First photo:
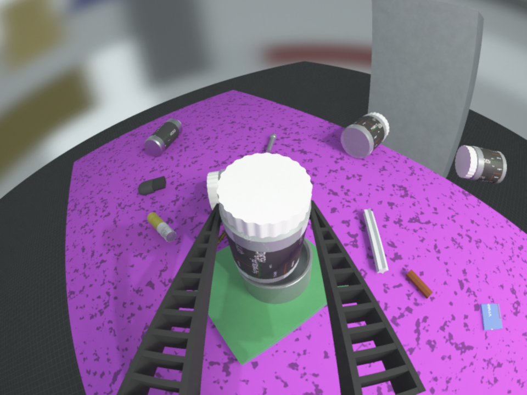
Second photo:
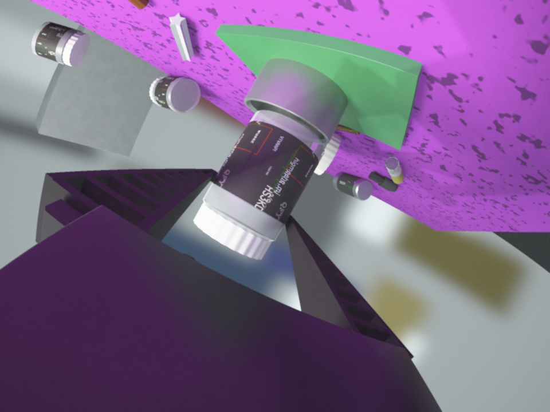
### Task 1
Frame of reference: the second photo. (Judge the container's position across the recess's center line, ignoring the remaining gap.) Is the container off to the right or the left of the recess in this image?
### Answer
The right
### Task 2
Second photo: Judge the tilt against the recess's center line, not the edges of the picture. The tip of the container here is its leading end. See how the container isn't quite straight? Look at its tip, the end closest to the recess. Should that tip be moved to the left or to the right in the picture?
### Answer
Left
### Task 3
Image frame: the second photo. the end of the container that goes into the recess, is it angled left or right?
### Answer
right
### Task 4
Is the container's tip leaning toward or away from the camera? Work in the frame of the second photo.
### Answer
It's leaning away from the camera.
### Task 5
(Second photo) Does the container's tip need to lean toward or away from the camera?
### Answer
It needs to lean toward the camera.
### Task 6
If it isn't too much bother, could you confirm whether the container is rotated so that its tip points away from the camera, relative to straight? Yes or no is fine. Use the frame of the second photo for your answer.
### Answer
Yes
